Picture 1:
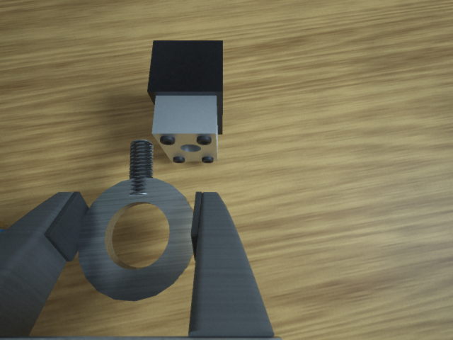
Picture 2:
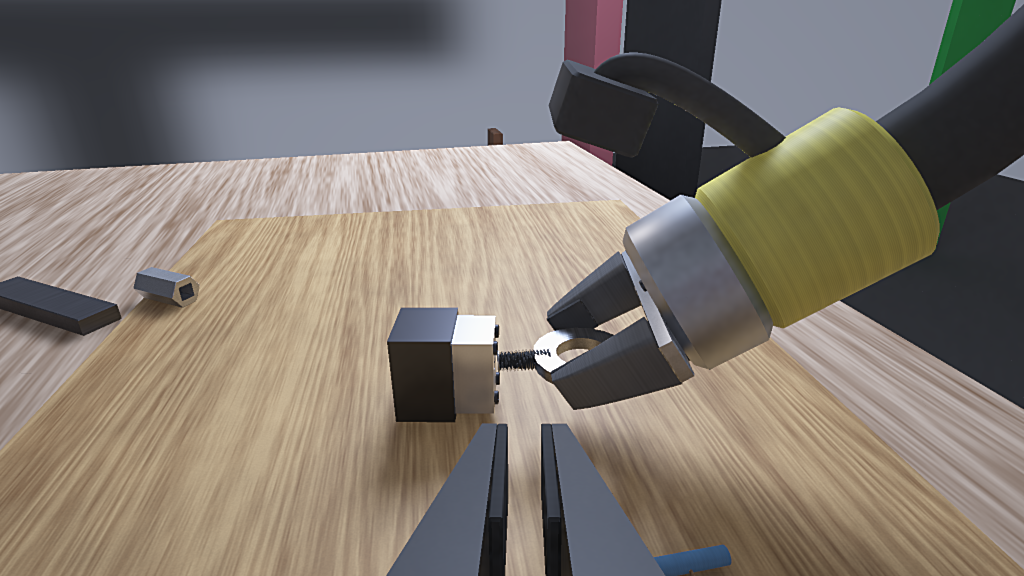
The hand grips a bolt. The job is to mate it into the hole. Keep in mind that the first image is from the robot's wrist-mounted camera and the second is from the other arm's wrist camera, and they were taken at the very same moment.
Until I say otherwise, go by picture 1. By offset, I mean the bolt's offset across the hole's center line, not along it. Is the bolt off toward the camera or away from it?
toward
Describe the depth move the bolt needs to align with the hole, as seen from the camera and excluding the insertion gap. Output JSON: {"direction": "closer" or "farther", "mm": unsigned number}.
{"direction": "farther", "mm": 6.6}
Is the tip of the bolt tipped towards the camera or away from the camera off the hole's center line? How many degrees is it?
1° away
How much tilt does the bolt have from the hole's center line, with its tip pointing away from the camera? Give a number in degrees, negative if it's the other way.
1
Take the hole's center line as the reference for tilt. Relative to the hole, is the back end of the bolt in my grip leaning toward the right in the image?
Yes
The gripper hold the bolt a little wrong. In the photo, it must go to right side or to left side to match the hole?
Right side
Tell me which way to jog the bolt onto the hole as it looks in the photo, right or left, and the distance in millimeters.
Right, 22.2 millimeters
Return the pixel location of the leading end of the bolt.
[142, 143]
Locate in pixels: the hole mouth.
[190, 148]
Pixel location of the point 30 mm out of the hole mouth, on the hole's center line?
[187, 209]
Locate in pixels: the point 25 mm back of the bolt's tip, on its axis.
[140, 199]
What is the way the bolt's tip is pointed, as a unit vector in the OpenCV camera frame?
[-0.09, -0.95, 0.31]
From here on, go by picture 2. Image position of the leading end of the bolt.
[497, 361]
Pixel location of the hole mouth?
[494, 360]
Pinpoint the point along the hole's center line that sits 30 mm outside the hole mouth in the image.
[556, 360]
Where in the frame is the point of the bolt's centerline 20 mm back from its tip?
[541, 359]
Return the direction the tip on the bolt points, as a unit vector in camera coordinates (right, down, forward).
[-1.00, 0.04, -0.06]
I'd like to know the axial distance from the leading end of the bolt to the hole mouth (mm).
2.3
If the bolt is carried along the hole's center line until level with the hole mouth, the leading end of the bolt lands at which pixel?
[492, 361]
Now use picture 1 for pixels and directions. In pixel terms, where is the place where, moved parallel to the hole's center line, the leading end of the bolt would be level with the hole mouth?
[142, 138]
